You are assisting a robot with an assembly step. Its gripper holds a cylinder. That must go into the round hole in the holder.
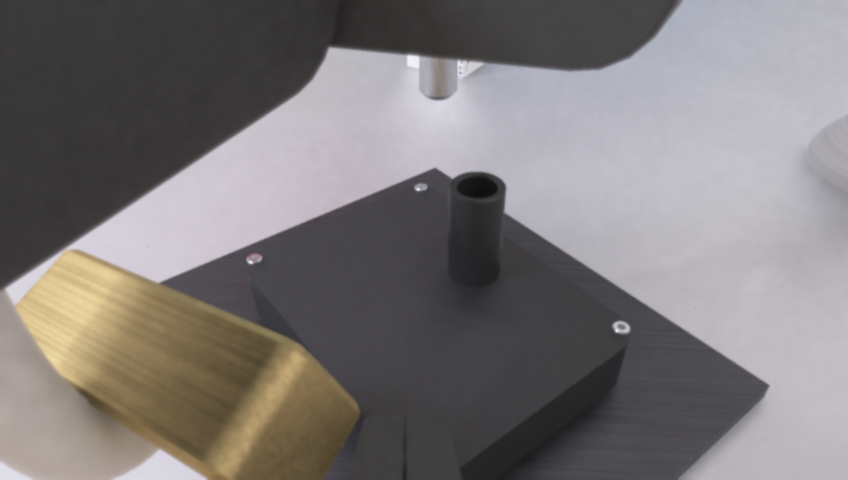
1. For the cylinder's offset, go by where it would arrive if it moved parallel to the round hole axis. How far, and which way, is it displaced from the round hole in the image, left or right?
13.3 mm left
